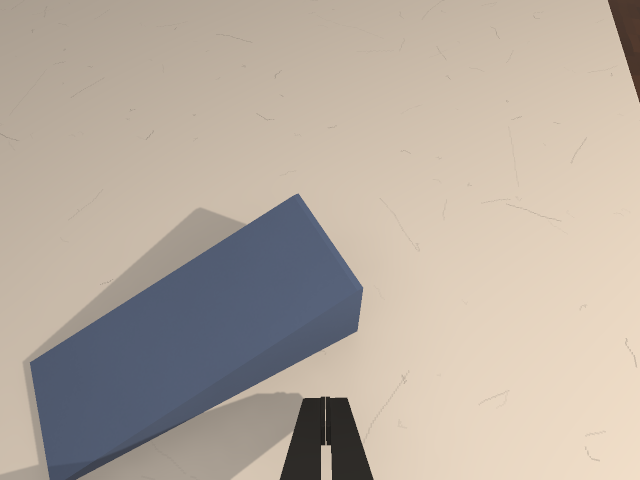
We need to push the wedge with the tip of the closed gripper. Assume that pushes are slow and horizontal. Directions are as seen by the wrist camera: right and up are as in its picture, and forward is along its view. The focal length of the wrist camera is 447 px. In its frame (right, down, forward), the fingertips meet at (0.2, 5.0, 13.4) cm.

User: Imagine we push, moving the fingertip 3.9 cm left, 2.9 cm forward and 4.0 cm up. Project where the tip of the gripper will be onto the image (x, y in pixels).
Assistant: (216, 267)

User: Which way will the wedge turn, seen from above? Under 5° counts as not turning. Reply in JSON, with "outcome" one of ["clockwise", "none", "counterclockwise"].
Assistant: {"outcome": "counterclockwise"}
